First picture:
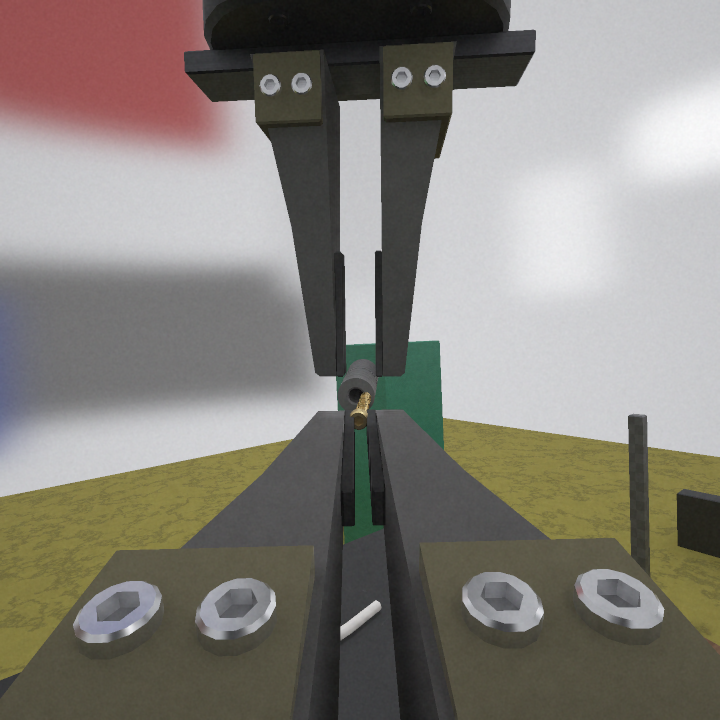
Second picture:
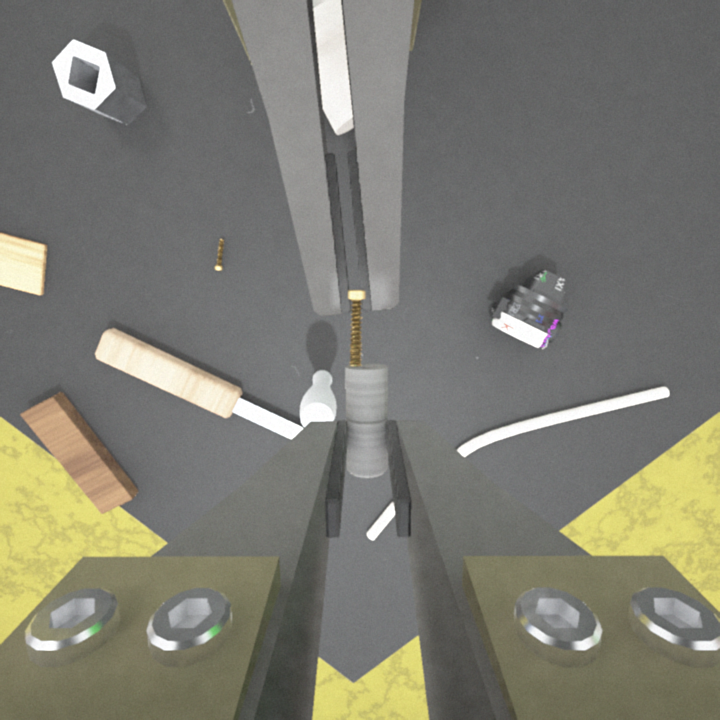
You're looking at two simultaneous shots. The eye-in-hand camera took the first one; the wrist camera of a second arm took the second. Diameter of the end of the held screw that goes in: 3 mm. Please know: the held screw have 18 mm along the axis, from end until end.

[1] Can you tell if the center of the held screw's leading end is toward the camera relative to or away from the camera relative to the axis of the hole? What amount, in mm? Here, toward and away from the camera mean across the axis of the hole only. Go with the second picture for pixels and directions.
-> 0 mm

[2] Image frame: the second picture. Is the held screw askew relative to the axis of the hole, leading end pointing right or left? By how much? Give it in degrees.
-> left, 2 deg
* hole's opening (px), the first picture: (356,396)
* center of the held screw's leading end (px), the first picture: (365,397)
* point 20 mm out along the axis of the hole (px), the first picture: (348,420)
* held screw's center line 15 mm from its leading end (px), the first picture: (359,416)
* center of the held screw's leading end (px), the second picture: (355,365)
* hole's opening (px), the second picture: (366,366)
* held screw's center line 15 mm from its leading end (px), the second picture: (356,303)
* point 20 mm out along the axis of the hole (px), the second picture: (365,283)
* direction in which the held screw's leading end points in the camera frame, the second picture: [-0.02, 0.99, 0.12]
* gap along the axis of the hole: 0 mm
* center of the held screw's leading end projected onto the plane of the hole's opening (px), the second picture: (355,366)
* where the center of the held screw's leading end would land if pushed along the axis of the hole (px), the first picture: (365,397)
